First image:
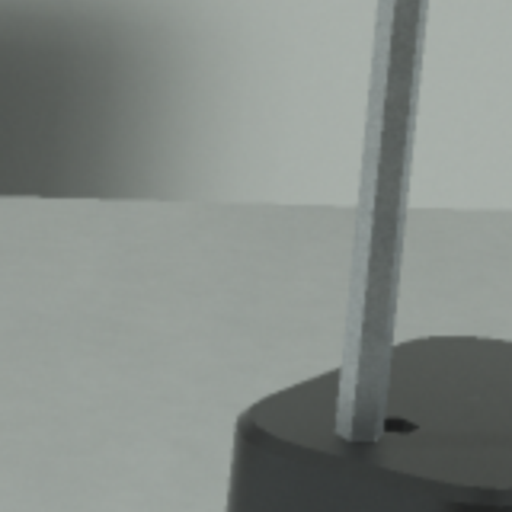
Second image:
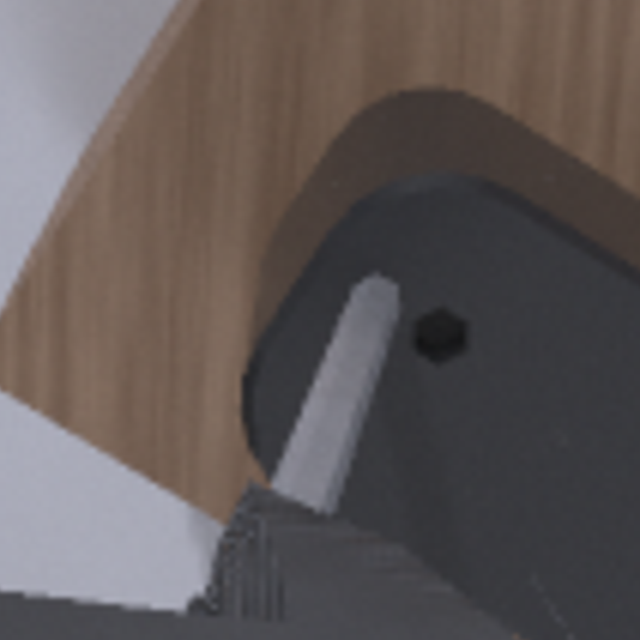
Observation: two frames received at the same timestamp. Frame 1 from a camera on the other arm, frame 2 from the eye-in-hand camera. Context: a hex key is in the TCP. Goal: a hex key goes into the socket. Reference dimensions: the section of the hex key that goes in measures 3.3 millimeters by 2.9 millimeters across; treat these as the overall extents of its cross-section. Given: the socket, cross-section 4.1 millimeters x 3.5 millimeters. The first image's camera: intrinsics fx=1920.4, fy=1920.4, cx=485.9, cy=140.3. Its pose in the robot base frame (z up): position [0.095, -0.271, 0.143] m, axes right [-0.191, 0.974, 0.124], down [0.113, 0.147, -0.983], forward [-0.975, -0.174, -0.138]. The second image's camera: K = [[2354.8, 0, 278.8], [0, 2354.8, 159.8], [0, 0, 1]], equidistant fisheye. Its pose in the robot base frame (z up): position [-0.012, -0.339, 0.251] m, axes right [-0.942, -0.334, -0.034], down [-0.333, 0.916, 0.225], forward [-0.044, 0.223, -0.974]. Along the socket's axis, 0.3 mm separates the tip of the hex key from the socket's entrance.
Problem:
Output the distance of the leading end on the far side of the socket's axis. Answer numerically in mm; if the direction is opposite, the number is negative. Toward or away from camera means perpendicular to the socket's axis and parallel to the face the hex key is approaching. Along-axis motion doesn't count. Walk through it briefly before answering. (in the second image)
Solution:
The second image: leading end at (377, 297), socket at (440, 336)
The first image: leading end at (358, 435), socket at (391, 424)
Let g be the gap along the axis, d the offset away from the second image's camera, and s the offset to the right in the second image
s ≈ -3.9 mm
In the second image it looks -2.9 mm out along the axis: 0.3 g + 0.95 d + 0.04 s = -2.9
In the first image it looks -1.0 mm out along the axis: 0.96 g + 0.06 d + 0.28 s = -1.0
Solving: g = 0.3 mm, d = -3.0 mm
Answer: -3.0
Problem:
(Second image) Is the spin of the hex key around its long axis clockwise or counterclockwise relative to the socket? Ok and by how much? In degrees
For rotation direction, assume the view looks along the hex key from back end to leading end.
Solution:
Unclear from this view: somewhere between 5° clockwise and 23° counterclockwise. I'd look again from closer, or from another side.
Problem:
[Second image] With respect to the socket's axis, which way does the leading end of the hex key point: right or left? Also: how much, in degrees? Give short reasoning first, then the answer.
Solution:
Leading end at (377, 297)
30 mm back along its center line: (323, 442)
If it were straight, that would be at (380, 458)
The difference has a component of 55.9 px left
At about 19.14 px/mm, that's 55.9 / 19.14 = 2.9 mm
Its back end leans asin(2.9 / 30) = 6° that way, so its leading end points right
Answer: 6° right
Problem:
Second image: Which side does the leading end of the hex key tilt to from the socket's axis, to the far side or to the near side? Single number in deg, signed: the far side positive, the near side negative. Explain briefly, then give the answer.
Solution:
Leading end at (377, 297)
30 mm back along its center line: (323, 442)
If it were straight, that would be at (380, 458)
The difference has a component of 18.8 px to the near side
At about 17.95 px/mm, that's 18.8 / 17.95 = 1.0 mm
Its back end leans asin(1.0 / 30) = 2° that way, so its leading end points to the far side
Answer: +2
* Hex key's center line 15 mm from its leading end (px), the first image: (380, 223)
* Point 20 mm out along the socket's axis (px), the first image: (425, 142)
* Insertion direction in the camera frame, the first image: [-0.12, 0.98, 0.14]
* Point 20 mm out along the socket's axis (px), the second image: (451, 440)
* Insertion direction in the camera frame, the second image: [0.03, -0.22, 0.97]
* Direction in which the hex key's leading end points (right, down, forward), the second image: [0.13, -0.20, 0.97]
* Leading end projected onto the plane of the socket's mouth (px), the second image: (377, 296)
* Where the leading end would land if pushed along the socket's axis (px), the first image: (358, 440)
